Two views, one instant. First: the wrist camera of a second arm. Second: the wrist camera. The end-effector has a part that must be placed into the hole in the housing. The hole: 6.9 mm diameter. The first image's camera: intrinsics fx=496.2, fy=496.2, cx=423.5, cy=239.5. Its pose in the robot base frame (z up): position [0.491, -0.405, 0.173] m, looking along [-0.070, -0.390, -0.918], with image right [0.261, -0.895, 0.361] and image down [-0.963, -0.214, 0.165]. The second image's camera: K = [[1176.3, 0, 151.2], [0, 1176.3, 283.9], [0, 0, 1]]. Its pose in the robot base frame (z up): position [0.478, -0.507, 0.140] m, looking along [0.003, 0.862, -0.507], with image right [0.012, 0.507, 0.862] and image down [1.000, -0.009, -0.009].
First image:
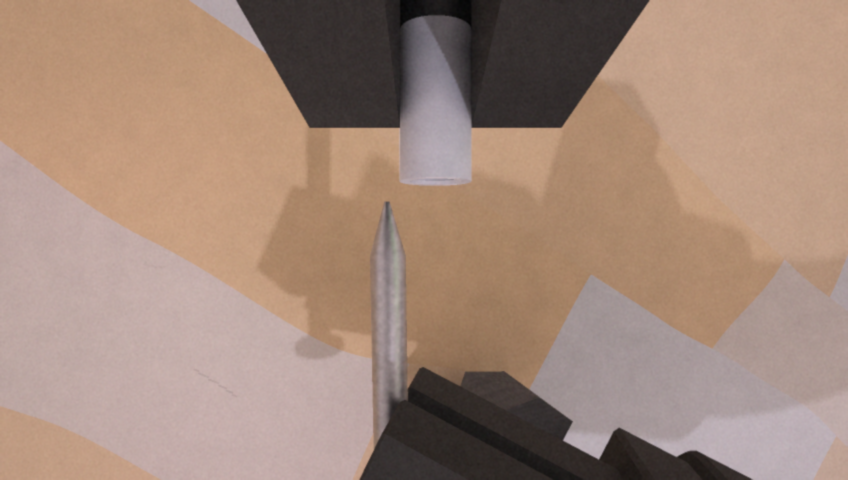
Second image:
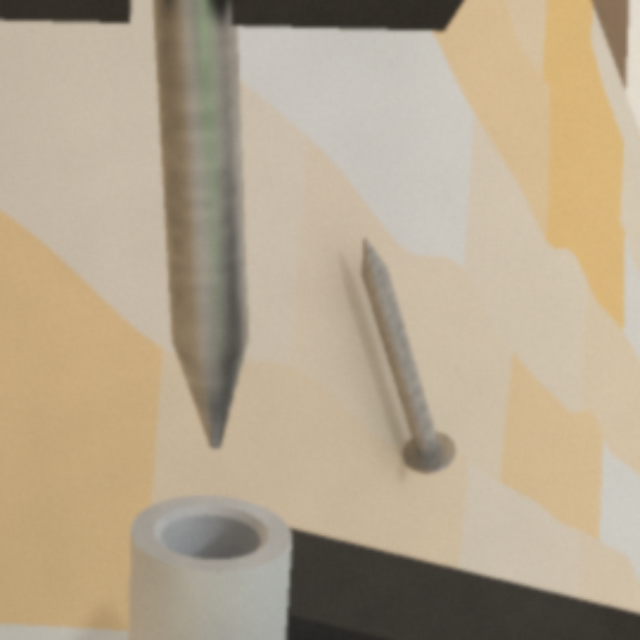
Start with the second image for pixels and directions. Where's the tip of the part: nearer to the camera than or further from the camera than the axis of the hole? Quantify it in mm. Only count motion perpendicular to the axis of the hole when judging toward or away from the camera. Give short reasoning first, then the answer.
The second image: tip at (215, 446), hole at (211, 531)
The first image: tip at (386, 201), hole at (435, 181)
Let g be the gap along the axis, d the offset away from the second image's camera, and s the offset to the right in the second image
s ≈ 0.1 mm
In the second image it looks 6.1 mm out along the axis: 0.89 g + 0.46 d = 6.1
In the first image it looks -7.5 mm across the axis (right is positive): -1.0 d - 0.05 s = -7.5
Solving: g = 3.0 mm, d = 7.5 mm
Answer: Further, 7.5 mm
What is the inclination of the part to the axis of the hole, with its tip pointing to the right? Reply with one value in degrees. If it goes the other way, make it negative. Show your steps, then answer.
Tip at (215, 446)
30 mm back along its center line: (196, 35)
If it were straight, that would be at (232, 35)
The difference has a component of 36.5 px to the left
At about 14.86 px/mm, that's 36.5 / 14.86 = 2.5 mm
Its rear end leans asin(2.5 / 30) = 5° that way, so its tip points to the right
Answer: 5
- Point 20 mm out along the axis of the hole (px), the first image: (435, 311)
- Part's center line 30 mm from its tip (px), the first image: (390, 389)
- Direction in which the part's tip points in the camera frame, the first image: [-0.01, -1.00, -0.08]
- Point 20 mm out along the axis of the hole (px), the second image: (222, 249)
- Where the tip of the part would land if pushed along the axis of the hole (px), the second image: (214, 483)
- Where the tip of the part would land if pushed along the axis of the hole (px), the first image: (386, 182)
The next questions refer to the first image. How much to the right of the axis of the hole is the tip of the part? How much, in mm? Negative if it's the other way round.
-7.5
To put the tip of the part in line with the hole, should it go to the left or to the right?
Right
